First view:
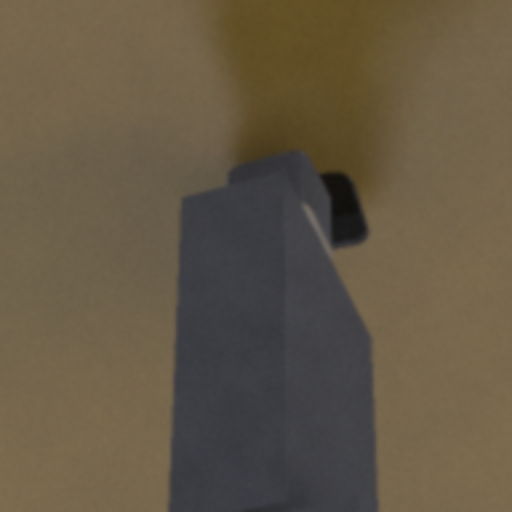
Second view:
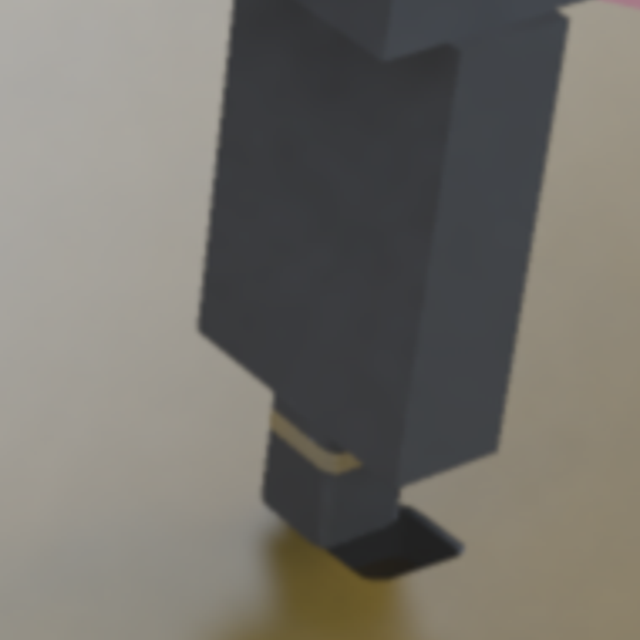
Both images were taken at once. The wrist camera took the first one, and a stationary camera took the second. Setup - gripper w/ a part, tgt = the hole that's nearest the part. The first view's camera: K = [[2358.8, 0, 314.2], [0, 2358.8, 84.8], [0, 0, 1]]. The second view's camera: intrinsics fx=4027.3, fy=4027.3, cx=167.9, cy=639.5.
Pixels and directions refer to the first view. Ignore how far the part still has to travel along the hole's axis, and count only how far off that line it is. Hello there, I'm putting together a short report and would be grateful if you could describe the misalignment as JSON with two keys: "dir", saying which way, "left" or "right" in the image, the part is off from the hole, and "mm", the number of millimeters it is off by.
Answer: {"dir": "left", "mm": 2.6}
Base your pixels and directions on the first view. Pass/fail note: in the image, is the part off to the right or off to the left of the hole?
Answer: Off to the left
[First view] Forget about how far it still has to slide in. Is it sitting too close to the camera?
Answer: Yes
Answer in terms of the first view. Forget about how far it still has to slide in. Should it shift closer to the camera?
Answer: No
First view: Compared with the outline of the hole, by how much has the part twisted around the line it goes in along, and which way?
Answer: Anticlockwise, 5°.
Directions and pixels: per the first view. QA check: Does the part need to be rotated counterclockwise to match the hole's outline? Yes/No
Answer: No
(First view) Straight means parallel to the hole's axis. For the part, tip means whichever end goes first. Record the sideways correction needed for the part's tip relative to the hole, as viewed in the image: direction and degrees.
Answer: Right, 4°
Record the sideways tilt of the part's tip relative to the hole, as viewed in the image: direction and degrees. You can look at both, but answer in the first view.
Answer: Left, 4°
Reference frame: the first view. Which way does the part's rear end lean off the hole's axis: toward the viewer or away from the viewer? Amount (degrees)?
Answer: 6° away
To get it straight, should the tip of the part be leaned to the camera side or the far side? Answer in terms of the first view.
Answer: Lean it 6° to the far side.
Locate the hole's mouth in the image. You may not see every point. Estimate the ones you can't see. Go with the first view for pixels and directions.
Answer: (314,214)
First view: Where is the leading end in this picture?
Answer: (279,185)
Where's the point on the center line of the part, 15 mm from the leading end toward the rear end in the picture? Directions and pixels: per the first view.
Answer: (279,352)
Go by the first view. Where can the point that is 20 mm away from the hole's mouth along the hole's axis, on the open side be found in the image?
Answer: (299,417)
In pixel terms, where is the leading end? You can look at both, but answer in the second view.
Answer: (328,509)
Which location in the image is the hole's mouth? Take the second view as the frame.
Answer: (388,542)
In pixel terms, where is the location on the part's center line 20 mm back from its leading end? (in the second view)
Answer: (371,195)
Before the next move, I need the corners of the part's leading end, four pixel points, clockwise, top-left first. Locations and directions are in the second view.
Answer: (253,498), (336,467), (403,521), (319,553)
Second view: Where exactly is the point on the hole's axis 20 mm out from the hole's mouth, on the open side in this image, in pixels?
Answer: (398,207)
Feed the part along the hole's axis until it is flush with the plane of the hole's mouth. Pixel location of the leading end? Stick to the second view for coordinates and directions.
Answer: (328,521)
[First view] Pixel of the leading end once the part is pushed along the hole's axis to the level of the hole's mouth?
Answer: (279,178)
